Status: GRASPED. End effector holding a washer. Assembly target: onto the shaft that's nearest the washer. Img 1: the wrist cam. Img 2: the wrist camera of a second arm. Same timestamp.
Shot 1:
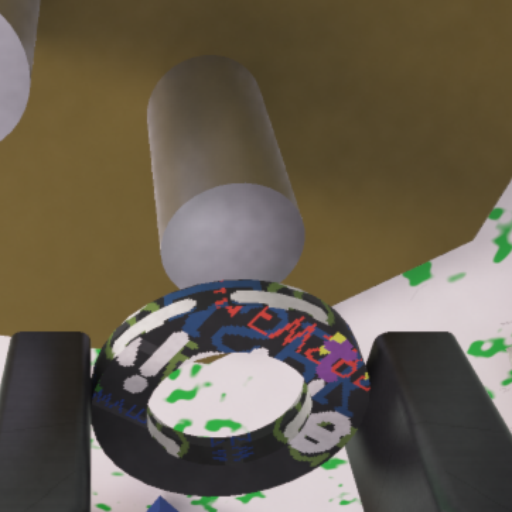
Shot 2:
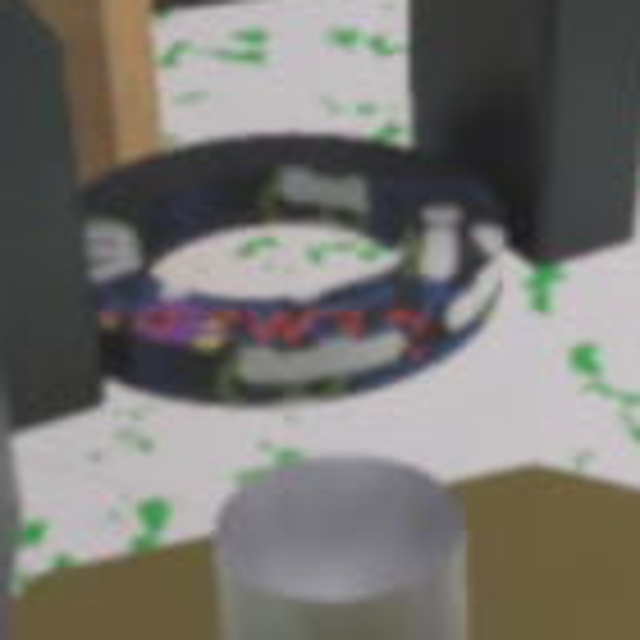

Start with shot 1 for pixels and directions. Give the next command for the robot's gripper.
Shift the washer 4.2 mm right and 10.5 mm towards the camera. Then slide it straight on.
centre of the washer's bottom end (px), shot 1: (223, 385)
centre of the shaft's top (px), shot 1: (232, 246)
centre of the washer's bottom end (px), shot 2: (273, 289)
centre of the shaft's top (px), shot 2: (338, 523)
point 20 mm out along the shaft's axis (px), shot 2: (325, 283)
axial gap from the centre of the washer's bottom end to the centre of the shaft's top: 13.9 mm
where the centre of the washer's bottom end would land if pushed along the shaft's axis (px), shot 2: (284, 446)
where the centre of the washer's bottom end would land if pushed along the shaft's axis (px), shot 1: (212, 314)
